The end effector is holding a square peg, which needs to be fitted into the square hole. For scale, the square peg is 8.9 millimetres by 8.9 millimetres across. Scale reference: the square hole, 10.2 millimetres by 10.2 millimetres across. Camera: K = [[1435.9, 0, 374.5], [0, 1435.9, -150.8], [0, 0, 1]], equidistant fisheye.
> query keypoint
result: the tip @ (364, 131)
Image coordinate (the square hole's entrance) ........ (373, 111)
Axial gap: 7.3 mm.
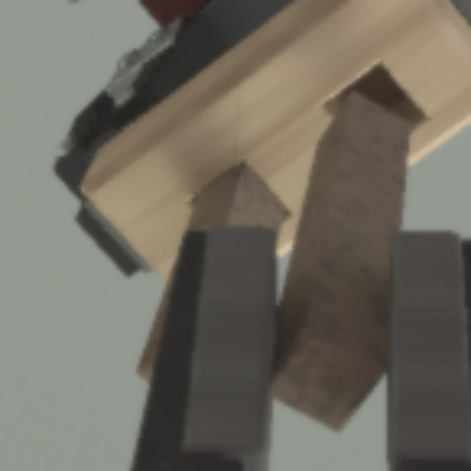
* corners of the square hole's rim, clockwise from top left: (321, 105), (379, 62), (426, 117), (368, 159)
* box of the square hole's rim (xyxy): [321, 62, 426, 159]
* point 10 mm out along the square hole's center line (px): (371, 140)
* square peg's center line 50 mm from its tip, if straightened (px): (344, 323)
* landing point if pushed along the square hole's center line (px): (366, 111)
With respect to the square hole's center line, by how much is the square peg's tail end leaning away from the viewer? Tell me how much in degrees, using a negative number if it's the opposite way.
+1
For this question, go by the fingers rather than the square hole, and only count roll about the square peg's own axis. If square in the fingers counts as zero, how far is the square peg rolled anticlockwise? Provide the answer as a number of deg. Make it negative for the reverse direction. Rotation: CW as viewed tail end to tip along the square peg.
-29
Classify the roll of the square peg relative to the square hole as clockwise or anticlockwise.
anticlockwise
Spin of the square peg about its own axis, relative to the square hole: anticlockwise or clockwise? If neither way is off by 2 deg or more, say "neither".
anticlockwise
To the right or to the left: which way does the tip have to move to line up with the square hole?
right
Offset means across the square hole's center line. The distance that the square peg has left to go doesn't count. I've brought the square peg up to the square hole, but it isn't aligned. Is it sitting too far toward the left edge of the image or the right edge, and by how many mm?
The left edge, 1.0 mm
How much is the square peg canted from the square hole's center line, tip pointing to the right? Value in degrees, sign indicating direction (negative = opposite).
+1
